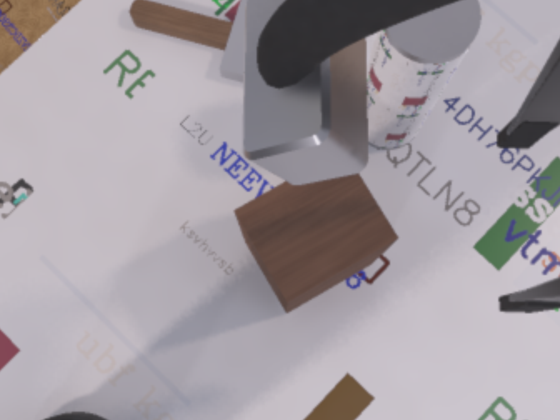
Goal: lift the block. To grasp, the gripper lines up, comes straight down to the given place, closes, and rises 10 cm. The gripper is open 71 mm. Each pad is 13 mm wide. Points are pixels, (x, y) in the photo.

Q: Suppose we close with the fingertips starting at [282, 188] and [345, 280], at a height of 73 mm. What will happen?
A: It's held firmly, and lifts cleanly.
